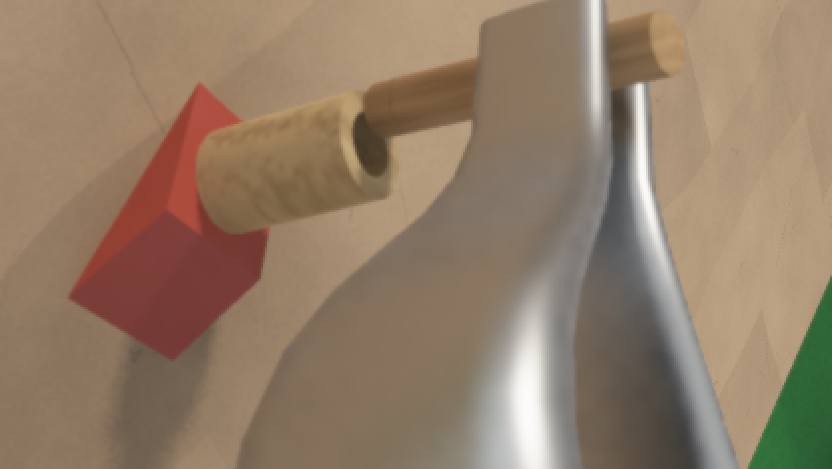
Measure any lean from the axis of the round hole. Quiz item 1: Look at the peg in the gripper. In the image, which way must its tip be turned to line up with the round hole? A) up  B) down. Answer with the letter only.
B
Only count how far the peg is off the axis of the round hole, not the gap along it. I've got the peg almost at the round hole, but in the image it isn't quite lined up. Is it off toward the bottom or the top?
top
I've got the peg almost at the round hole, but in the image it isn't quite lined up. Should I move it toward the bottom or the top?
bottom
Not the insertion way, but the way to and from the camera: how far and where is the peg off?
4 mm too far from the camera
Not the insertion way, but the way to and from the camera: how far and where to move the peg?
4 mm closer to the camera
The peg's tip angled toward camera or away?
away
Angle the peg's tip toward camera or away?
toward
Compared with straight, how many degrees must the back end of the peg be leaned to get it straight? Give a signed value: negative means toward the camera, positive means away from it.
+15°
